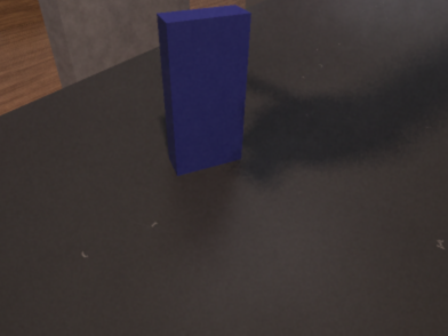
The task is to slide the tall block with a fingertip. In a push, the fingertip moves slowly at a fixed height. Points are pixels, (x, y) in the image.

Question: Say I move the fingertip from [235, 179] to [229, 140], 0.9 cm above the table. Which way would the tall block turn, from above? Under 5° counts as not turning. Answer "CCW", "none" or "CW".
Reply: CCW
